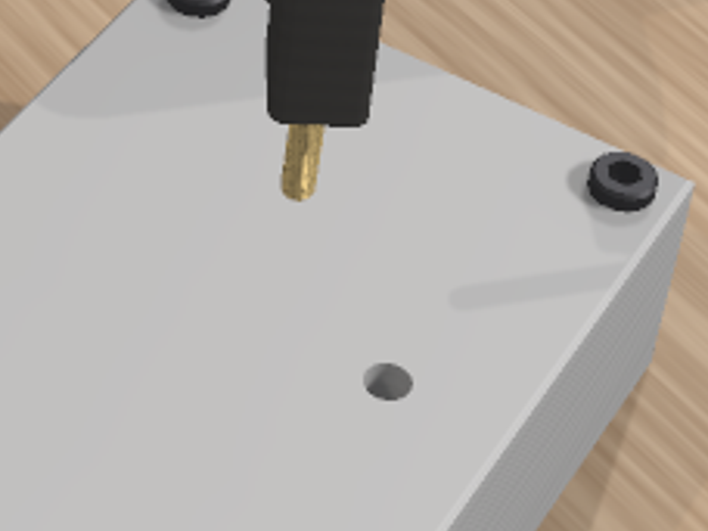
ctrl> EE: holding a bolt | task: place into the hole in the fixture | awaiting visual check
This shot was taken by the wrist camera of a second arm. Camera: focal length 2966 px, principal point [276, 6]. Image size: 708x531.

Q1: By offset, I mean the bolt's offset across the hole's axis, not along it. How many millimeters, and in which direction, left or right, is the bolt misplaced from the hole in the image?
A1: 10.1 mm, left
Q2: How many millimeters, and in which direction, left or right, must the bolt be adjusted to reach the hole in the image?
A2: 10.1 mm, right
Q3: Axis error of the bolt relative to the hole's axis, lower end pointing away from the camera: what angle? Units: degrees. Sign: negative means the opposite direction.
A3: 13
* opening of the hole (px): [387, 381]
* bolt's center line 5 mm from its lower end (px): [302, 154]
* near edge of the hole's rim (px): [385, 400]
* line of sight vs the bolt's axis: 33°
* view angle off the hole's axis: 43°
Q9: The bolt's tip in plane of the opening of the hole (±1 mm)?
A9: no
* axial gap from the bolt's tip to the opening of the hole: 22.7 mm
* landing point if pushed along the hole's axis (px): [274, 369]
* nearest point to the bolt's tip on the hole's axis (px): [417, 200]
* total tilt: 13°
